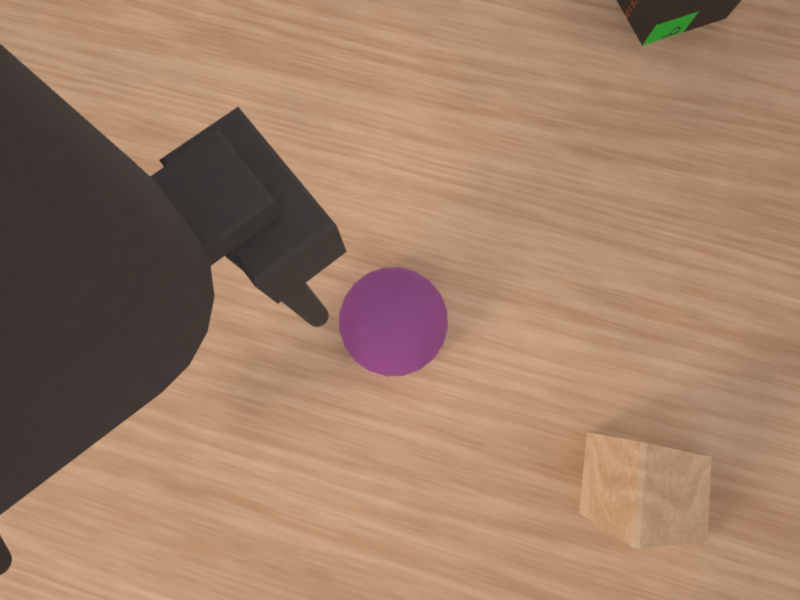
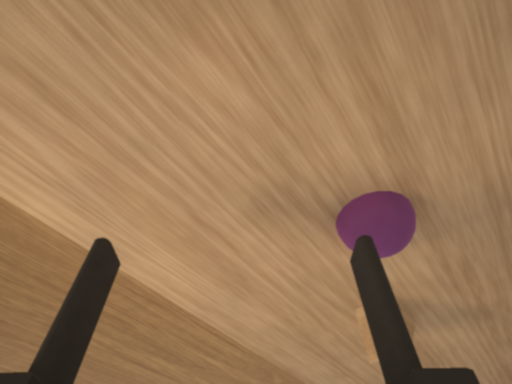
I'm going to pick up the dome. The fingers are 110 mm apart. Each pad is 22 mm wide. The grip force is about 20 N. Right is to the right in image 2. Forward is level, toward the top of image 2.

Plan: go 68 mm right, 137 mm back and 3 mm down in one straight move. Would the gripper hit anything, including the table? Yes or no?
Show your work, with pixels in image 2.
Path of the gripper's tip: (234, 250) to (332, 363)
Height above the table: 38 mm to 34 mm
After 106 mm, a finger hits the wooden wedge at (400, 353).
Answer: Yes
